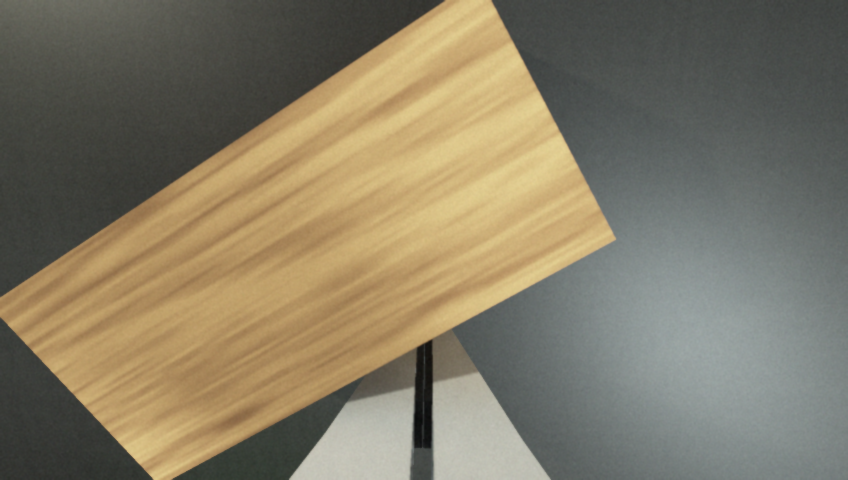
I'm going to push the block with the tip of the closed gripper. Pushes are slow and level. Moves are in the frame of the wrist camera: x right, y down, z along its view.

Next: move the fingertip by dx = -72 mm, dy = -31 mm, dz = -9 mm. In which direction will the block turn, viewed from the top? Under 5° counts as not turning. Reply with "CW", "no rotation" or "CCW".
CW
